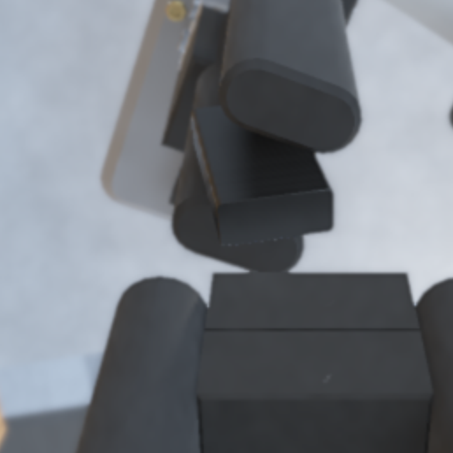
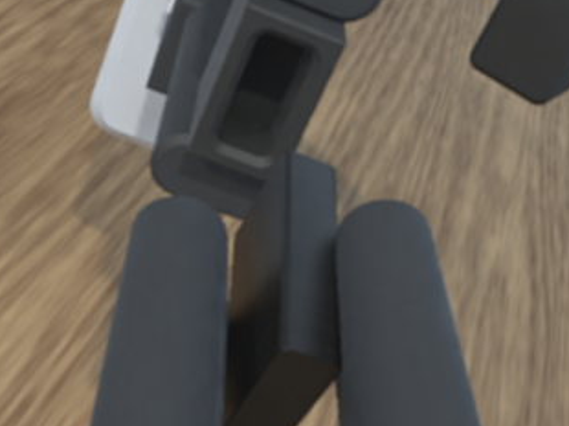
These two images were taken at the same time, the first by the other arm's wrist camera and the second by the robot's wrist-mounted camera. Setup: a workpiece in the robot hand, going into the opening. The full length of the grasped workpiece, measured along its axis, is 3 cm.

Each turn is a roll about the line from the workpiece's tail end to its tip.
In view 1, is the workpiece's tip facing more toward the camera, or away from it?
Toward
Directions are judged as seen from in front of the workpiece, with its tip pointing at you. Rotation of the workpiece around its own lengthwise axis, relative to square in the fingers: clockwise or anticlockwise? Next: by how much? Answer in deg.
Anticlockwise, 23 degrees
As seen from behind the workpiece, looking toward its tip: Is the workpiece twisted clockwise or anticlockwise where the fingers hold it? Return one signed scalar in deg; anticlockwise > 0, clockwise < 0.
-23
